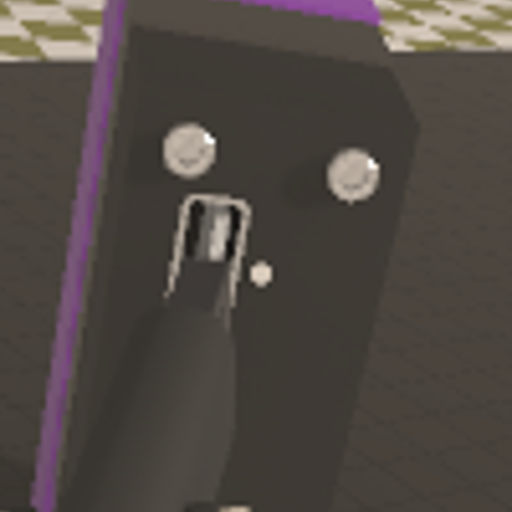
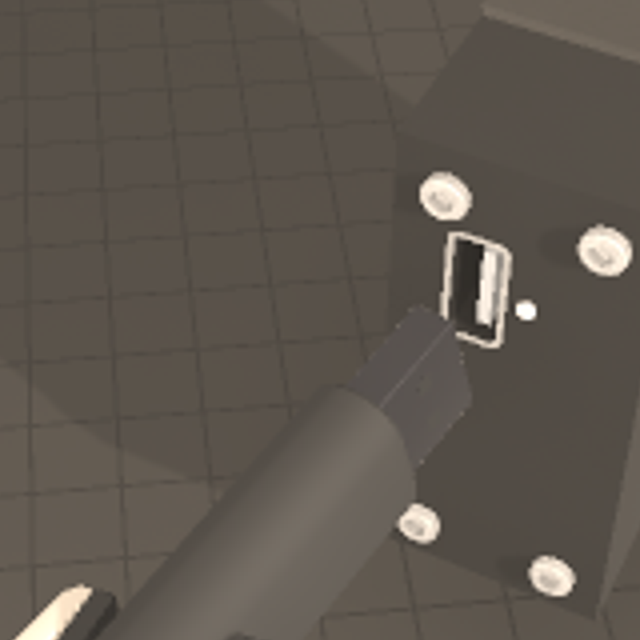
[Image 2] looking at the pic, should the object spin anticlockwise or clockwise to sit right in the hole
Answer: clockwise

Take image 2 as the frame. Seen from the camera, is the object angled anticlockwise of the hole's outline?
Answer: Yes

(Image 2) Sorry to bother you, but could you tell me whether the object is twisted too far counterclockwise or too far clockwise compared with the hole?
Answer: Counterclockwise

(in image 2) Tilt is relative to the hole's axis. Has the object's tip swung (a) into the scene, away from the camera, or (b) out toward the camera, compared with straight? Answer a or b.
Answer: b

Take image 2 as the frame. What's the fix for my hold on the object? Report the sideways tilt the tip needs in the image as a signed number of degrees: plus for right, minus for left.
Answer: -8°

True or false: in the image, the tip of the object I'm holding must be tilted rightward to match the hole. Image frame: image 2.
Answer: False

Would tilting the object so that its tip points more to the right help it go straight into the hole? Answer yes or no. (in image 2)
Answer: no

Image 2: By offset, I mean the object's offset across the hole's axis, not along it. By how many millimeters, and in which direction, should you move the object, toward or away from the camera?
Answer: 2 mm toward the camera

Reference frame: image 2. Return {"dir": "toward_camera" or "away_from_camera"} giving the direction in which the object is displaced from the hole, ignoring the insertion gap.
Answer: {"dir": "away_from_camera"}

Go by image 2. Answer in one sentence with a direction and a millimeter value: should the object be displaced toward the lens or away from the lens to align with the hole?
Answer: It should be displaced 2 mm toward the lens.
